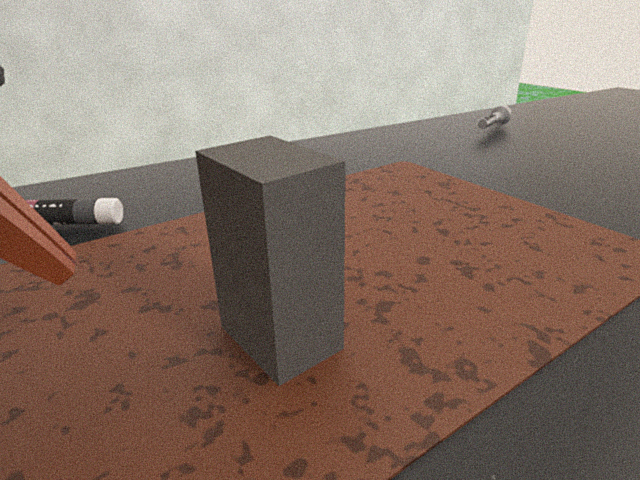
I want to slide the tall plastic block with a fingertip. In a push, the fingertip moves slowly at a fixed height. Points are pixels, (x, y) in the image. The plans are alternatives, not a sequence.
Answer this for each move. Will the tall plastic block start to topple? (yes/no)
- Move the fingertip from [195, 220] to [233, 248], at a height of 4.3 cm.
no
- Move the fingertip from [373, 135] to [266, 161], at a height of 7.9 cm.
yes
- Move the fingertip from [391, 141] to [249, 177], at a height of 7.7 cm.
yes
